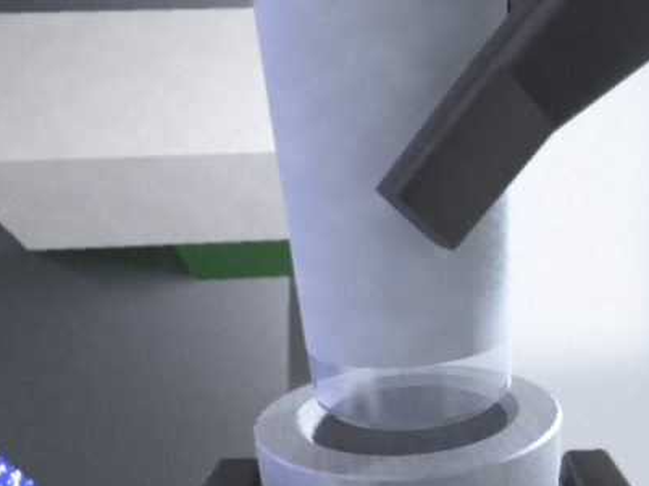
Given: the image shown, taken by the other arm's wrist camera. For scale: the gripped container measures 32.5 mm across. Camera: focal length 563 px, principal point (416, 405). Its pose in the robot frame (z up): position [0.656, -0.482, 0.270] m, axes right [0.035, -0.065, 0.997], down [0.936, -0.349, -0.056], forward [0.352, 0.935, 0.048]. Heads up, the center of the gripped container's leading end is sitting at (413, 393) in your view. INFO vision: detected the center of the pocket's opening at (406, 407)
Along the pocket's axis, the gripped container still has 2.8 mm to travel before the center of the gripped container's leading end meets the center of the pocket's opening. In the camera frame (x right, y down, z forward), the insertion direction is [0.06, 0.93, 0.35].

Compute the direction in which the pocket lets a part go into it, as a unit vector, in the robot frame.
[1.00, 0.00, 0.02]

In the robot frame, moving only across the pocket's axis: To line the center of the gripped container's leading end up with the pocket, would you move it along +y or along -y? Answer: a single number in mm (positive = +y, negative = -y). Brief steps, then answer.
Move right ≈ -1.3 mm, along [-0.02, -0.03, 1.00]
Move farther from the camera ≈ 1.2 mm, along [0.00, 1.00, 0.03]
y: -1.3 × -0.03 + 1.2 × 1.0 = 1.2 mm
Answer: 1.2

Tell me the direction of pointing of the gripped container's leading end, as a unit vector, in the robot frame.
[1.00, 0.03, 0.04]

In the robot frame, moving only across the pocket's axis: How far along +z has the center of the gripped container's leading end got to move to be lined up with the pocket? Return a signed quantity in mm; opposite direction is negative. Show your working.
Move right ≈ -1.3 mm, along [-0.02, -0.03, 1.00]
Move farther from the camera ≈ 1.2 mm, along [0.00, 1.00, 0.03]
z: -1.3 × 1.0 + 1.2 × 0.03 = -1.3 mm
Answer: -1.3

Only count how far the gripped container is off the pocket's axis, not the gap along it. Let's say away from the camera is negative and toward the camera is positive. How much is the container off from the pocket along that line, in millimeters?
+1.2 mm

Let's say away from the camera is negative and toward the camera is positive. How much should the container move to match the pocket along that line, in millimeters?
-1.2 mm

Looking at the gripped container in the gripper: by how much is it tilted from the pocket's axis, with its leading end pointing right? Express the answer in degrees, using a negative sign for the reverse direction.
1

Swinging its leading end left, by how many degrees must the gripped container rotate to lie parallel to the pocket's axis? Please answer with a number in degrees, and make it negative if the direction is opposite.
1

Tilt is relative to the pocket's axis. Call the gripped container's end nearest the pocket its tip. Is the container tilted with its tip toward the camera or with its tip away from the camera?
It's tilted 2° with its tip away from the camera.

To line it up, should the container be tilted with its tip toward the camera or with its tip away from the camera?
Tilt it 2° with its tip toward the camera.
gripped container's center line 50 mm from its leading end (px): (384, 47)
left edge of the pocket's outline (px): (308, 413)
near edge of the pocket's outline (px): (409, 449)
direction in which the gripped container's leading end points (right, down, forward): [0.08, 0.92, 0.39]
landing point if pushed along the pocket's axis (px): (414, 409)
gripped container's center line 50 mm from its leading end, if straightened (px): (391, 49)
